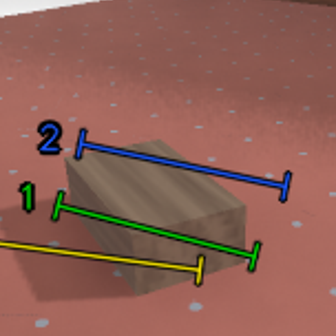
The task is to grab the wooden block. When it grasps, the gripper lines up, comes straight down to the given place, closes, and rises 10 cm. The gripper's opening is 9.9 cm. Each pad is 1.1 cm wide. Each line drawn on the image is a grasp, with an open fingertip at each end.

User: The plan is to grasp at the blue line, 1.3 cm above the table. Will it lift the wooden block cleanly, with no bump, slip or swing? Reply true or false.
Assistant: false
